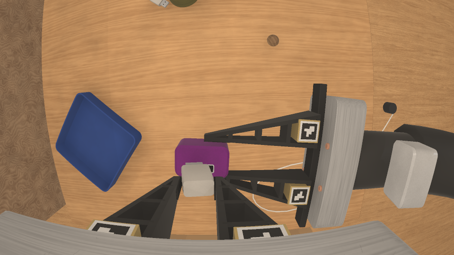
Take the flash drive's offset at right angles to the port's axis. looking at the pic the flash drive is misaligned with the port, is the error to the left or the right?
to the left

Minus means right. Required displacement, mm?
-7.7 mm

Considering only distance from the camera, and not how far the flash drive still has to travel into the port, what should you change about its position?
Move it farther from the camera

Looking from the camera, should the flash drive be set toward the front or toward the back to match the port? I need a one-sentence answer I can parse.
It should be set toward the back.

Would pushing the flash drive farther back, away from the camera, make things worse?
No

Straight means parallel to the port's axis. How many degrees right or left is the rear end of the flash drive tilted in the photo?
9° right.

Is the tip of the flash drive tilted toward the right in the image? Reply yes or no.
no

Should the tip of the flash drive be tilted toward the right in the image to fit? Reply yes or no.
yes
